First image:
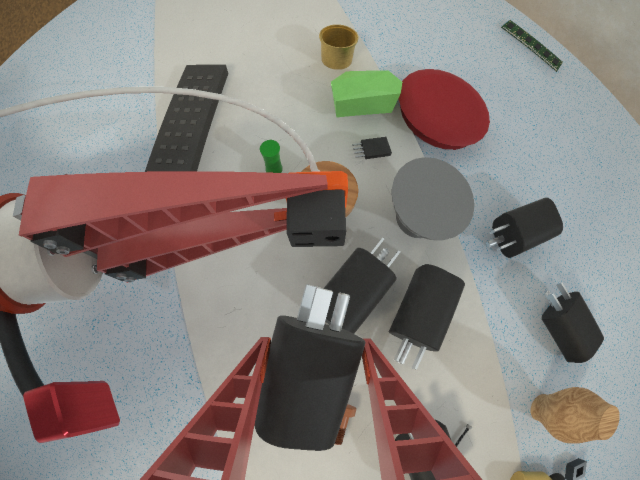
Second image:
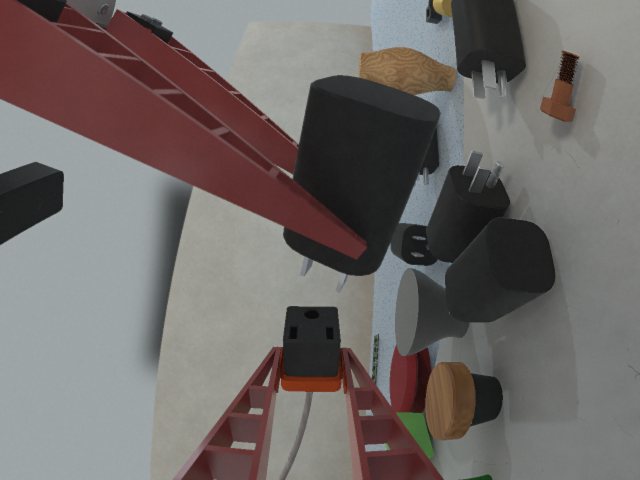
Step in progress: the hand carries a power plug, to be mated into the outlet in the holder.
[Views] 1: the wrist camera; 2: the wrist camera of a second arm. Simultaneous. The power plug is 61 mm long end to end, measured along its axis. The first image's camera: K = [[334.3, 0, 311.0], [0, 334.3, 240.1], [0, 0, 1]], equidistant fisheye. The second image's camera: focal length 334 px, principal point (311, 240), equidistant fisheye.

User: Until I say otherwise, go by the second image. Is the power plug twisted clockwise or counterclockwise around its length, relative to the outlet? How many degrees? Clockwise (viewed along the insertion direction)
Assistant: clockwise, 22 degrees
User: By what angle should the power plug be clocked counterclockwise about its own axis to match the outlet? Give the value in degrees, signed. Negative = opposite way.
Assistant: 22
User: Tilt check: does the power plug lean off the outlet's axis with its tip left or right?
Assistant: left
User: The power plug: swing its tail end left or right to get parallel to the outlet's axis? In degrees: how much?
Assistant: left, 11 degrees
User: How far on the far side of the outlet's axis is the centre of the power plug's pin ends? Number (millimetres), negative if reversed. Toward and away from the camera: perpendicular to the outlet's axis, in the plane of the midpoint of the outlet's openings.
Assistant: 5
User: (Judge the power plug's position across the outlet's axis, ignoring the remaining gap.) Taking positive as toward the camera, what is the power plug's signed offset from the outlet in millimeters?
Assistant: -5 mm
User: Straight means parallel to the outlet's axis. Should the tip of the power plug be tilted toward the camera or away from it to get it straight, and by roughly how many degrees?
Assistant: Toward the camera, 16°
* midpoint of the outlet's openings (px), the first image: (317, 239)
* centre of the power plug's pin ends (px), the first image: (331, 290)
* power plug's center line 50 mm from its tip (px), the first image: (298, 408)
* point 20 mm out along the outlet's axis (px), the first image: (317, 290)
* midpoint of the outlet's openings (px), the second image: (312, 323)
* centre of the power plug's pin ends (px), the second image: (328, 270)
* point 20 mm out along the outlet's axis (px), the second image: (312, 274)
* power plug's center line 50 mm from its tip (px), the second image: (369, 132)
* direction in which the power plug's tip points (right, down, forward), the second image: [-0.19, 0.76, 0.62]
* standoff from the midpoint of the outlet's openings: 19 mm
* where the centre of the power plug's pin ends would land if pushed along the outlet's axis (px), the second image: (326, 315)
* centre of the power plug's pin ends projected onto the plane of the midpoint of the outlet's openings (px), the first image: (330, 243)
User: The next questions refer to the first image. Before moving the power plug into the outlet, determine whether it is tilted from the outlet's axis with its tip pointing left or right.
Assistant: right
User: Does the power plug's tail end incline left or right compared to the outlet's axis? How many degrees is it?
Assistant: left, 16 degrees
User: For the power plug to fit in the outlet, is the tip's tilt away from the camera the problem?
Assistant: No
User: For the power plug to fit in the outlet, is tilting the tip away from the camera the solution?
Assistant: Yes
